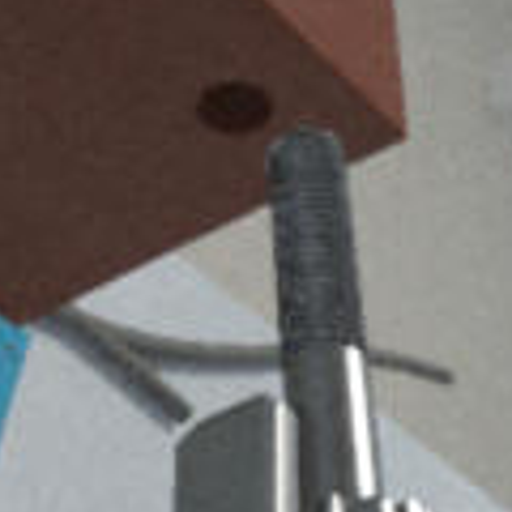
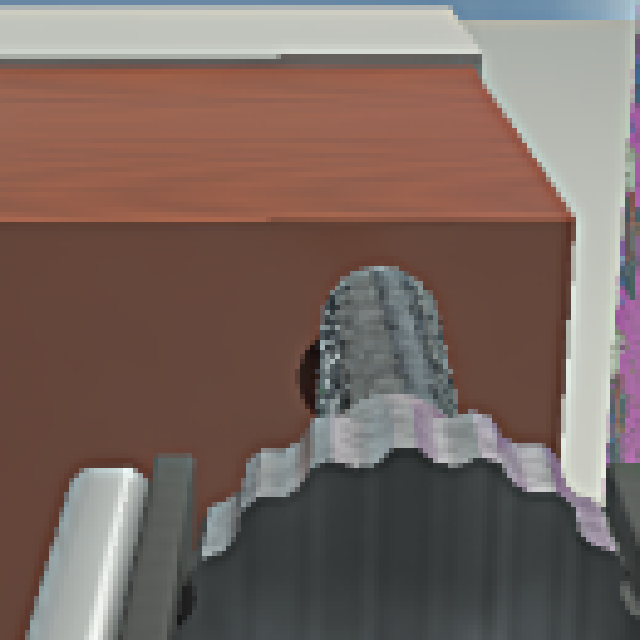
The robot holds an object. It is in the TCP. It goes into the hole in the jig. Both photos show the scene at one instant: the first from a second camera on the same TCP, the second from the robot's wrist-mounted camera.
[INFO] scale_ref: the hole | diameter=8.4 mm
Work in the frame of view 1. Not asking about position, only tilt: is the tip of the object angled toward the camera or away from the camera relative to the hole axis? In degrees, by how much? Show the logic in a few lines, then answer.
Tip at [305, 156]
30 mm back along its center line: [326, 381]
If it were straight, that would be at [315, 410]
The difference has a component of 25.8 px toward the camera
At about 6.06 px/mm, that's 25.8 / 6.06 = 4.3 mm
Its back end leans asin(4.3 / 30) = 8° that way, so its tip points away from the camera
=> away, 8 degrees
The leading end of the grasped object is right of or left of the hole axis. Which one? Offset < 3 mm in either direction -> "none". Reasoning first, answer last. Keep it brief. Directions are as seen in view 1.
Tip at [305, 156], hole at [235, 108]
Gap along the axis ≈ 11.3 mm
Pushed straight in, it lands at [302, 75]
Its miss has a component of 67.6 px right
Scale that way ≈ 9.44 px/mm
Offset = 67.6 / 9.44 = 7.2 mm
=> right
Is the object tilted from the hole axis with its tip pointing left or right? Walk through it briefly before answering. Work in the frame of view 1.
Tip at [305, 156]
30 mm back along its center line: [326, 381]
If it were straight, that would be at [315, 410]
The difference has a component of 10.3 px right
At about 11.4 px/mm, that's 10.3 / 11.4 = 0.9 mm
Its back end leans asin(0.9 / 30) = 2° that way, so its tip points left
=> left
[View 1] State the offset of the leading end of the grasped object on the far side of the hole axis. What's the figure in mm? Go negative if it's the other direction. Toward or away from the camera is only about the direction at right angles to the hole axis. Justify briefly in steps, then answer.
View 1: tip at [305, 156], hole at [235, 108]
View 2: tip at [379, 321], hole at [355, 376]
Let g be the gap along the axis, d the offset away from view 1's camera, and s the offset to the right in view 1
s ≈ 7.2 mm
In view 1 it looks 4.8 mm out along the axis: 0.73 g + 0.68 d - 0.02 s = 4.8
In view 2 it looks 2.5 mm across the axis (right is positive): 0.63 d + 0.78 s = 2.5
Solving: g = 11.4 mm, d = -4.9 mm
=> -4.9
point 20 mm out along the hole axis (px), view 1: [235, 255]
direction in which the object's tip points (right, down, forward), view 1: [-0.06, -0.79, 0.61]
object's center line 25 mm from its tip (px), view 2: [389, 439]
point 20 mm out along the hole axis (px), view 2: [388, 497]
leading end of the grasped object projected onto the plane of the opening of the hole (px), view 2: [361, 265]
